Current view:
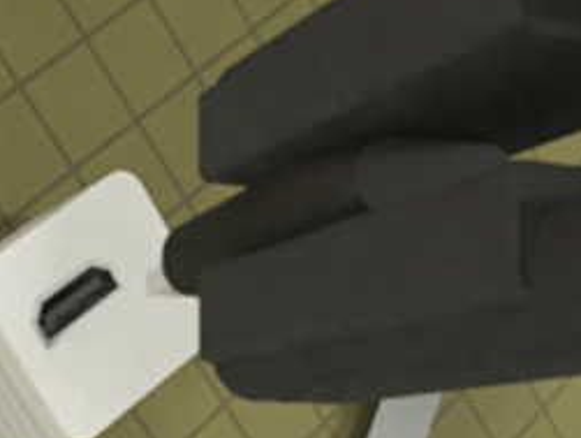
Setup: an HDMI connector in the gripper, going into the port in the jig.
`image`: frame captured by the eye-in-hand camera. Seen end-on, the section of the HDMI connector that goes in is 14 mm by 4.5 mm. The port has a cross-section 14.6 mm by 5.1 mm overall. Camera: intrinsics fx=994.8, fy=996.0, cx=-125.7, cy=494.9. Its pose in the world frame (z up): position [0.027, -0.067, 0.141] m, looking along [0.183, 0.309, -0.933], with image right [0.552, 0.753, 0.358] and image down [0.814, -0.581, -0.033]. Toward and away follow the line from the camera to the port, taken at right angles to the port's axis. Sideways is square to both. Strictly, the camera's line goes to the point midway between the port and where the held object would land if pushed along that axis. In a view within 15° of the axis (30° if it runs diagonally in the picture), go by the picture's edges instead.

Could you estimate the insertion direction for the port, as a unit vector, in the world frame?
[0.00, 0.00, -1.00]
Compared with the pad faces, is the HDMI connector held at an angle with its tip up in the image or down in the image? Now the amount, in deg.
0°
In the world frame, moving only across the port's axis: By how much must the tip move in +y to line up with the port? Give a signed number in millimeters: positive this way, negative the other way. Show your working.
Move down in the image ≈ -3.3 mm, along [0.97, -0.25, 0.00]
Move away from the camera ≈ -3.4 mm, along [0.25, 0.97, 0.00]
y: -3.3 × -0.25 + -3.4 × 0.97 = -2.5 mm
Answer: -2.5
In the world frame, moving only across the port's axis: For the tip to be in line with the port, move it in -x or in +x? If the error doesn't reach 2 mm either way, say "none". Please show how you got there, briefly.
Move down in the image ≈ -3.3 mm, along [0.97, -0.25, 0.00]
Move away from the camera ≈ -3.4 mm, along [0.25, 0.97, 0.00]
x: -3.3 × 0.97 + -3.4 × 0.25 = -4.1 mm
Answer: -x
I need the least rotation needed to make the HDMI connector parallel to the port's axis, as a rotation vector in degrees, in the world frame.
[-9, 4, 0]
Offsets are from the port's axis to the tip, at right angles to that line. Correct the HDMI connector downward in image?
No
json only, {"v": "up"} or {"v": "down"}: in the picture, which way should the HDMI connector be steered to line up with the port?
{"v": "up"}
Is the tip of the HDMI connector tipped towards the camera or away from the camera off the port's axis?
away
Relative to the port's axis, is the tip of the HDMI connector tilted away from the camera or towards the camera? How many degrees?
away, 10°
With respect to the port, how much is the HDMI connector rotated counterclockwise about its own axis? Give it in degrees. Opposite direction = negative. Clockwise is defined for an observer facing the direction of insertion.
-36
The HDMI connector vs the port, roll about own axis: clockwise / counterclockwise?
clockwise
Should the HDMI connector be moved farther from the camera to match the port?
No
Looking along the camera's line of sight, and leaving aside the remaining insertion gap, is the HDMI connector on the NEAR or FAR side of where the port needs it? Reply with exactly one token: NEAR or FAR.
FAR
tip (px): [198, 280]
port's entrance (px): [75, 298]
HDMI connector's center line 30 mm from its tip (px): [362, 211]
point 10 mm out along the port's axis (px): [117, 282]
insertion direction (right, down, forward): [-0.36, 0.03, 0.93]
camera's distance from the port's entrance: 14.5 cm
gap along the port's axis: 20.5 mm
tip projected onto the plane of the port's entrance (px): [102, 314]
